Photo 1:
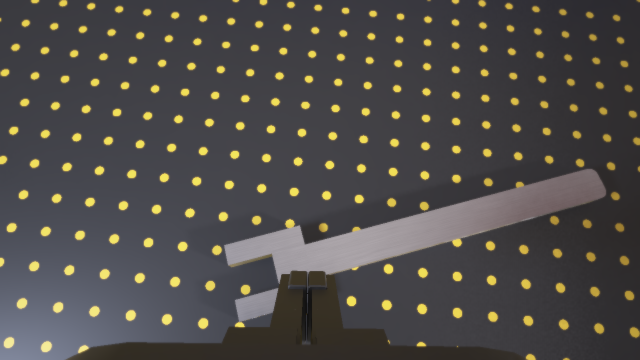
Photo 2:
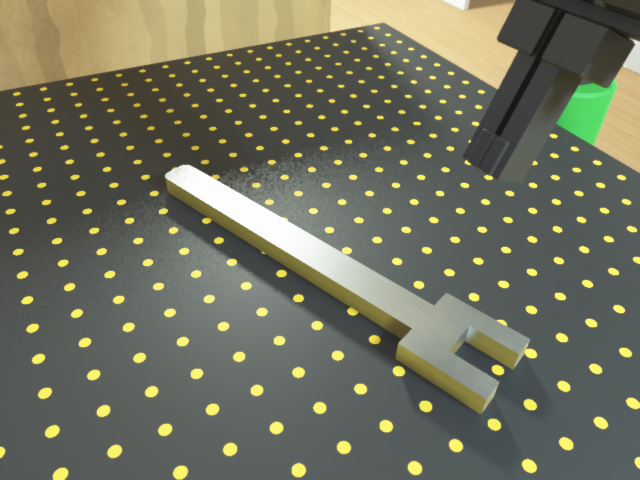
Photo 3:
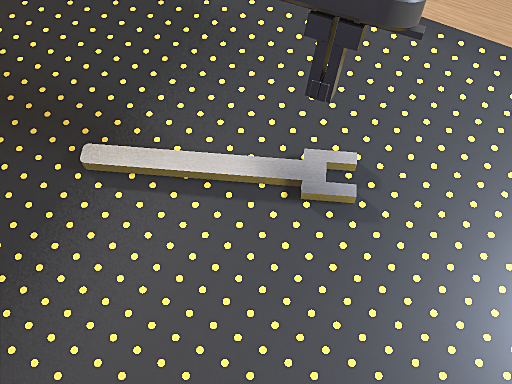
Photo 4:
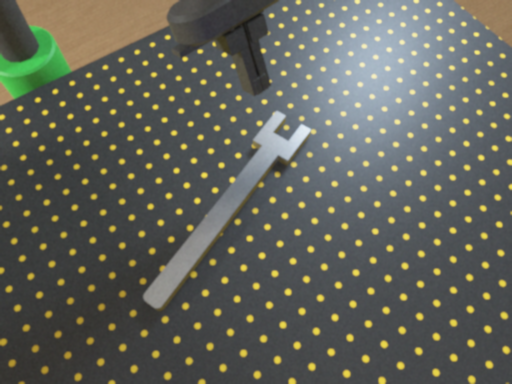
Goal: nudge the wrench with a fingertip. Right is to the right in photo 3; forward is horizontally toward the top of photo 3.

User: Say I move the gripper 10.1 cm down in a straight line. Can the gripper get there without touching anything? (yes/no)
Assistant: no
